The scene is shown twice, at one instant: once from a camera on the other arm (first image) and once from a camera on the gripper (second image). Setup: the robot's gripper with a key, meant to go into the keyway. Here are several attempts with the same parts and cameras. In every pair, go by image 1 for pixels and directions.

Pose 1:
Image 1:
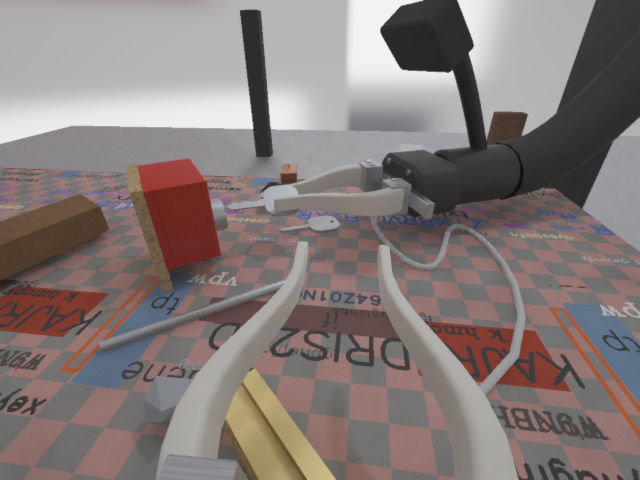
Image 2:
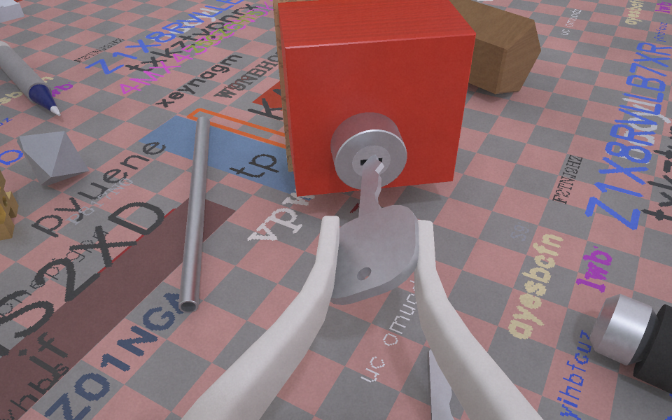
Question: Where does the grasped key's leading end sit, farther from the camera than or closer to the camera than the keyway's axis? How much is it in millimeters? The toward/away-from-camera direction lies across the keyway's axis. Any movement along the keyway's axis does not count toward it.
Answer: closer, 1.9 mm

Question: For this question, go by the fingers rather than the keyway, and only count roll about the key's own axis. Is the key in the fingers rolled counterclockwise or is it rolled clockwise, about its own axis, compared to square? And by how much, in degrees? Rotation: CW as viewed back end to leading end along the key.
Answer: counterclockwise, 31°

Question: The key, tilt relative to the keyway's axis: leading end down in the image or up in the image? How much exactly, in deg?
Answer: up, 5°

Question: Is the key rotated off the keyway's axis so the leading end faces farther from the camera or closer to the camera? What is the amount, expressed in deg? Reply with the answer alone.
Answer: farther, 12°
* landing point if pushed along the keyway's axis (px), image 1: (222, 208)

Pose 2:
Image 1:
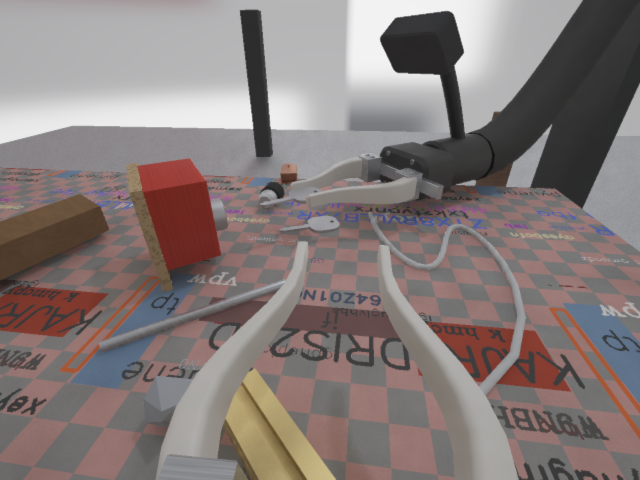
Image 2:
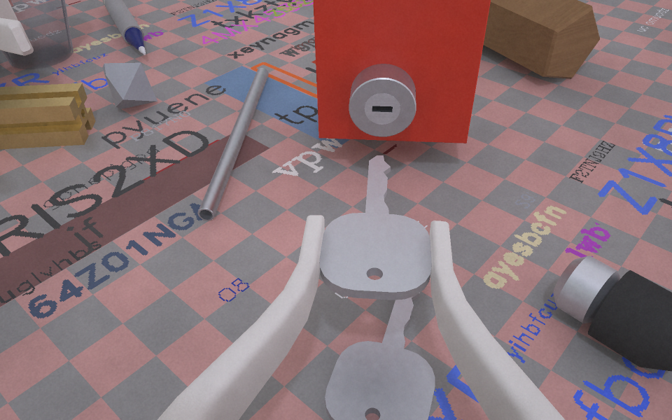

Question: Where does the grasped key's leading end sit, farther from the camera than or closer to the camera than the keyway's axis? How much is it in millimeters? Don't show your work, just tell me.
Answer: 0.0 mm

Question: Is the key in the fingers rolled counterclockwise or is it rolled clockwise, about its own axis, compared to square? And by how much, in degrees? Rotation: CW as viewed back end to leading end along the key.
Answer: 0°

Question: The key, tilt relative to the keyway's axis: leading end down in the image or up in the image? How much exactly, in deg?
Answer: 0°

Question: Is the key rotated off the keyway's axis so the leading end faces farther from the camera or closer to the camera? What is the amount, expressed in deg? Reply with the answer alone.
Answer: 0°
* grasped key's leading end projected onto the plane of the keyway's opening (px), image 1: (223, 213)

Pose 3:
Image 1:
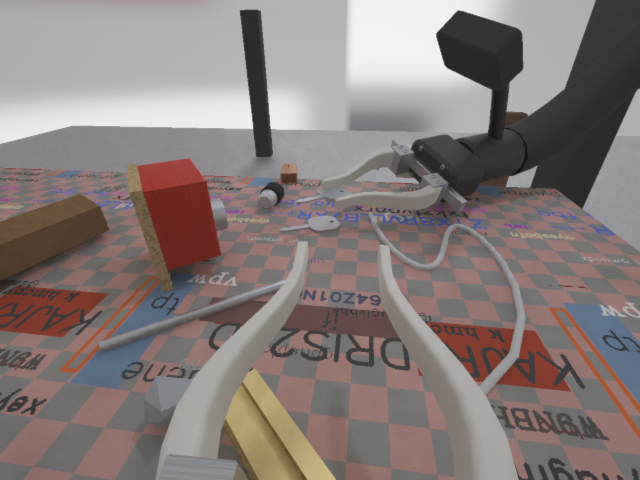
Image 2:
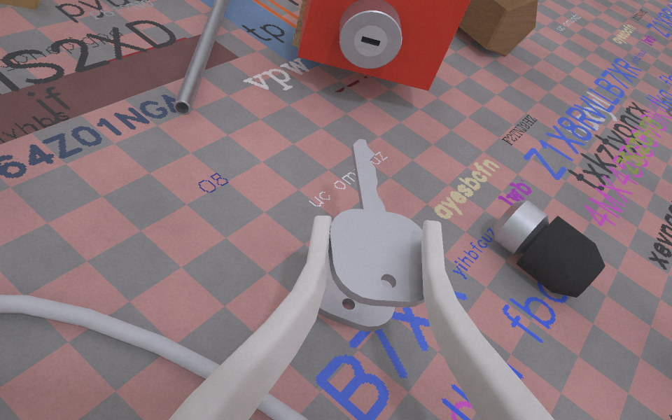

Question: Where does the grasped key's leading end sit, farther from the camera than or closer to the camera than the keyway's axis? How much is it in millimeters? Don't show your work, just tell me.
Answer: closer, 2.3 mm

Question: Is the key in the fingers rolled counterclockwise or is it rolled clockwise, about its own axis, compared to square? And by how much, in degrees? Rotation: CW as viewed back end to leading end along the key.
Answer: clockwise, 18°

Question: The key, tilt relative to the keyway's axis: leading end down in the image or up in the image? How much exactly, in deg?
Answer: up, 1°

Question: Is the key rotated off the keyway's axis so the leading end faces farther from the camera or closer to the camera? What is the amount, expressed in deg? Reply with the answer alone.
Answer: closer, 9°
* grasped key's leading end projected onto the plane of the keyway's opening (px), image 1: (225, 218)

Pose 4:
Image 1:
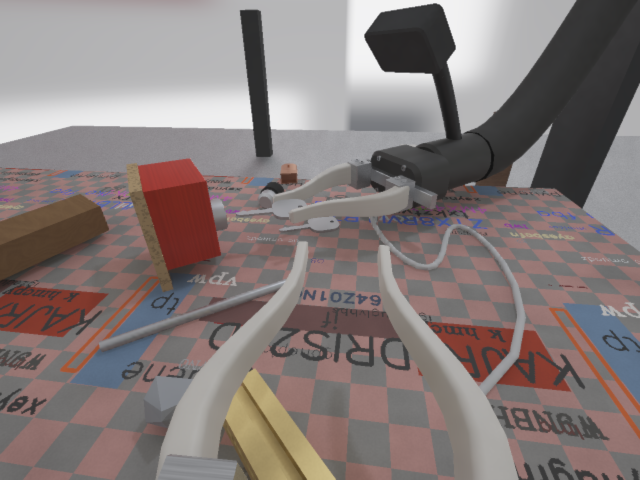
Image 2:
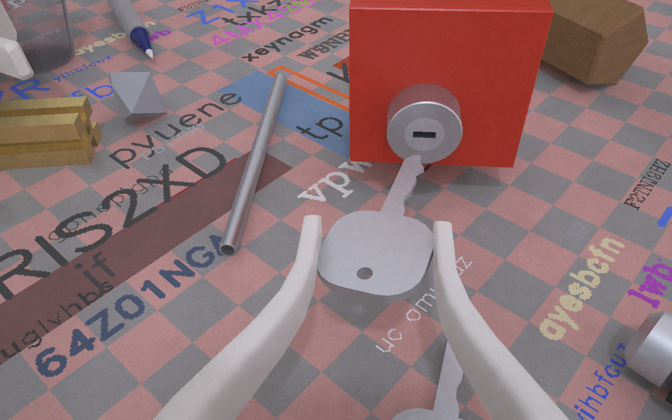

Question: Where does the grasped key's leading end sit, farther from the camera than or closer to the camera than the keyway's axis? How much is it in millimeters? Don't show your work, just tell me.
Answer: closer, 1.0 mm

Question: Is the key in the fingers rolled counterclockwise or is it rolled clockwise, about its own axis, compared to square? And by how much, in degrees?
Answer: counterclockwise, 5°

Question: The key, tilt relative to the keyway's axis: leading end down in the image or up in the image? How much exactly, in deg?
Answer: up, 7°

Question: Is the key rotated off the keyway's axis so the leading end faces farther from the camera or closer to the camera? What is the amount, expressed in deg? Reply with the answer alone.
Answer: farther, 14°
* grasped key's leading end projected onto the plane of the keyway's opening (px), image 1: (224, 216)

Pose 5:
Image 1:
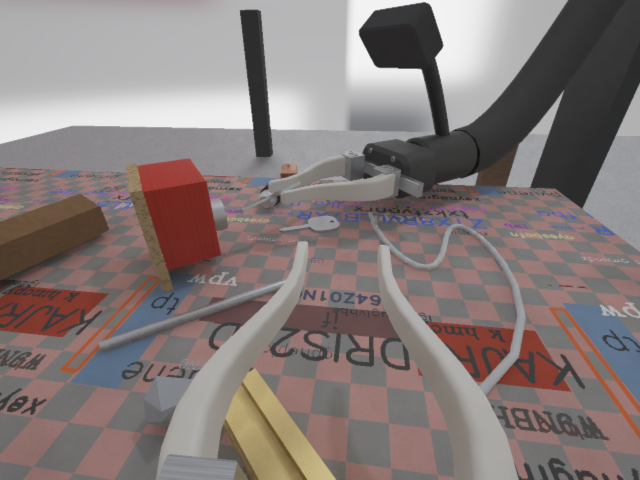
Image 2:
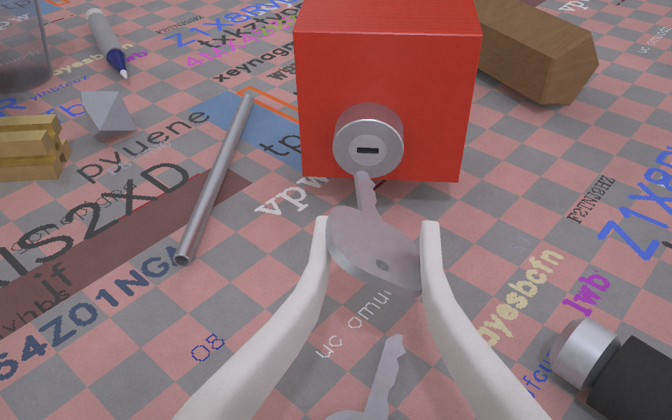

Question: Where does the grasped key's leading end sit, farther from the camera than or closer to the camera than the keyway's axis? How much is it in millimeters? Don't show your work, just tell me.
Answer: closer, 0.1 mm

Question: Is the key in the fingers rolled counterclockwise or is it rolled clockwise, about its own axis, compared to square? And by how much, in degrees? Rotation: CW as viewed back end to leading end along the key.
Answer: clockwise, 29°

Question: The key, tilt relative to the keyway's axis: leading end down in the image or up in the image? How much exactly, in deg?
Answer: down, 12°

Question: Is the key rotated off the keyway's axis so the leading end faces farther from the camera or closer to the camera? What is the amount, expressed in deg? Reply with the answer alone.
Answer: closer, 2°
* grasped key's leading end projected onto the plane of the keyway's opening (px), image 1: (223, 215)
